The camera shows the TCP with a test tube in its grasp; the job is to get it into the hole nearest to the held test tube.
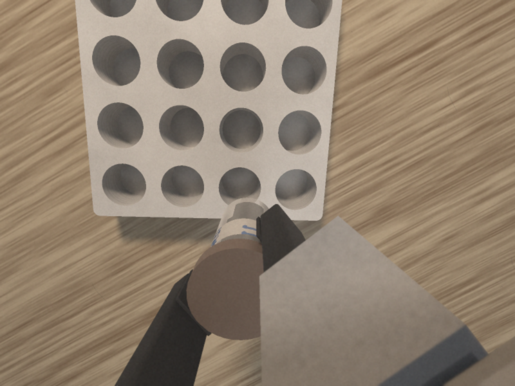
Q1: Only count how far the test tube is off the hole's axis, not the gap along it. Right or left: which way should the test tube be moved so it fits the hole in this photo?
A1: left
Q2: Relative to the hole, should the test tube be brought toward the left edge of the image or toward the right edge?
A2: It should be brought toward the left edge.
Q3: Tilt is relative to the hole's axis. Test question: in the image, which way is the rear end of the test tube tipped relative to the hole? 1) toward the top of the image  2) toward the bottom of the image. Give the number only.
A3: 2
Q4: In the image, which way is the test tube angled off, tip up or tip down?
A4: Tip up
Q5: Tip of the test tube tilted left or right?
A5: Right
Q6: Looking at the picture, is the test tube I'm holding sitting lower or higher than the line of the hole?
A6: lower
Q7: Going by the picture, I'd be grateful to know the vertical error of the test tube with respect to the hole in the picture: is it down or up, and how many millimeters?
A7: Down, 10 mm
